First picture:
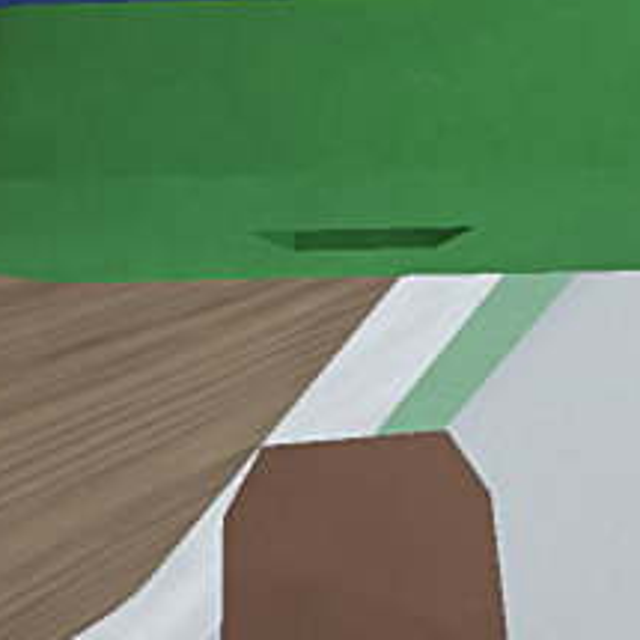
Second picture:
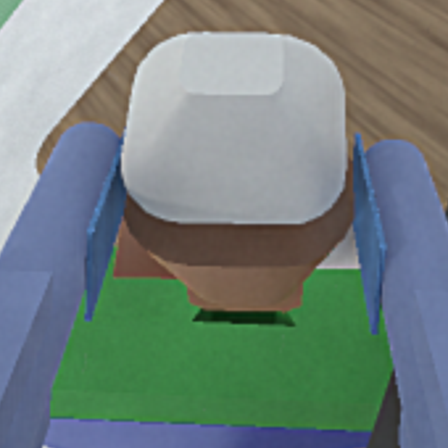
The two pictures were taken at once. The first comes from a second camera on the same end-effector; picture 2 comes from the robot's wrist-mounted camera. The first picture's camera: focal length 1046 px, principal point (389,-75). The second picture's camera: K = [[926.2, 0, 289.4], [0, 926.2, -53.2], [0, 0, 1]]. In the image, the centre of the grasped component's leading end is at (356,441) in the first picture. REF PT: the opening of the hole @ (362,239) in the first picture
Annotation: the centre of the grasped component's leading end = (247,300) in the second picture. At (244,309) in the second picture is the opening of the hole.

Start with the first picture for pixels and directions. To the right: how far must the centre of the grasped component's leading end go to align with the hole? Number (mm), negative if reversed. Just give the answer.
0
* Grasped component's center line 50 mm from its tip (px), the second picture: (238,156)
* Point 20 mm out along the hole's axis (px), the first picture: (361,480)
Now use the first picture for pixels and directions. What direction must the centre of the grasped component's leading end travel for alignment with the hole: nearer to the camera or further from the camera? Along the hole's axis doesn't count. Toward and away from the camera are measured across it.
Further
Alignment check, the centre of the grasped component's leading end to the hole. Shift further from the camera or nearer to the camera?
Further
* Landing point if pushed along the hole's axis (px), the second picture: (243,337)
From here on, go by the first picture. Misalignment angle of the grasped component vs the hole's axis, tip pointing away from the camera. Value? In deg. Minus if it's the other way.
0
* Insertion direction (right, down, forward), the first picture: [-0.01, -0.82, 0.57]
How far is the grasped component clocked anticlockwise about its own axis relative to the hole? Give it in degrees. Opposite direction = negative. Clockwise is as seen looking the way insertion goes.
0
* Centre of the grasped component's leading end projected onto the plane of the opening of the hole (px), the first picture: (357,219)
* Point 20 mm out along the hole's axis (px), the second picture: (248,265)
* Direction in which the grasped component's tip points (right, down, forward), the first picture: [-0.07, -0.82, 0.57]
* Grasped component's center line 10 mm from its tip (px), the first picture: (363,590)
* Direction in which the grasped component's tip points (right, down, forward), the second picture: [-0.01, 0.69, 0.72]
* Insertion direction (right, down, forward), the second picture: [-0.07, 0.69, 0.72]
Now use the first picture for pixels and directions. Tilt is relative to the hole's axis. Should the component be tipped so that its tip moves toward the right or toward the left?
Its tip should move toward the right.
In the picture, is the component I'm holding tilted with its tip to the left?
Yes
